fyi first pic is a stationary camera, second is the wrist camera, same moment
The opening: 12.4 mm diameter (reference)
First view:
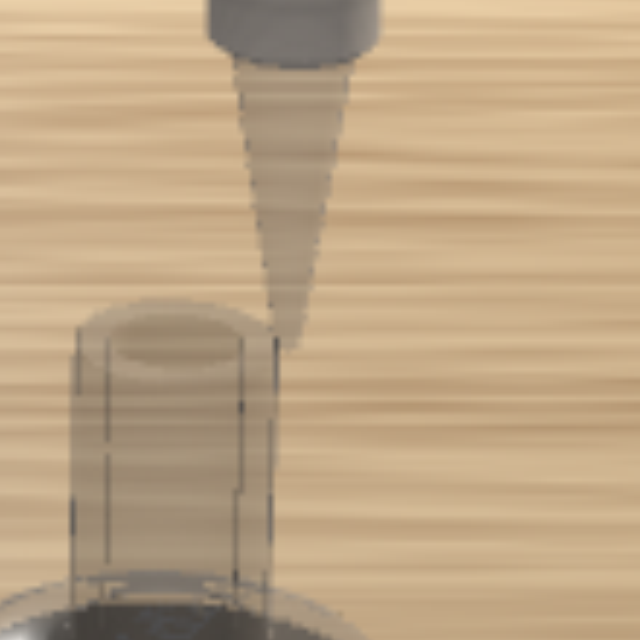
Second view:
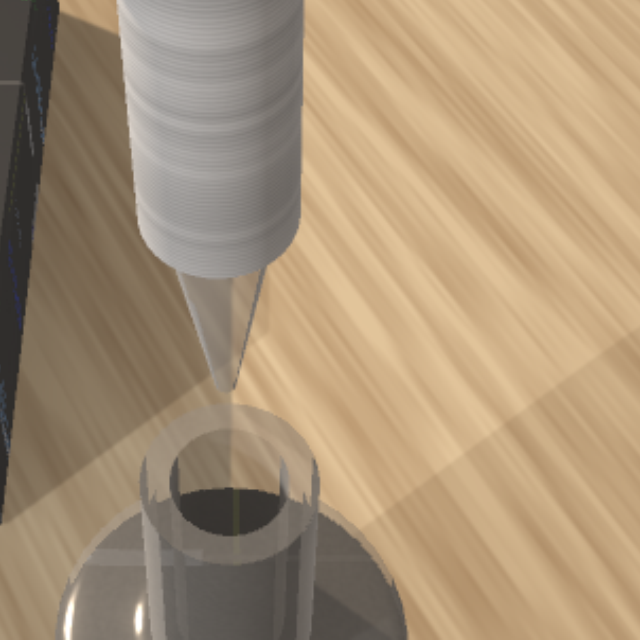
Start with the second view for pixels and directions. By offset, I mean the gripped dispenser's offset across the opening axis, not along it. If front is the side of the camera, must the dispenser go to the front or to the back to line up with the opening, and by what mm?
To the front, 10.7 mm.

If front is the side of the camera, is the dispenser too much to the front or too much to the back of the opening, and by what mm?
Too much to the back, 10.7 mm.

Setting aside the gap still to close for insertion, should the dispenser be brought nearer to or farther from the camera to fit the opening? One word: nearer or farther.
nearer
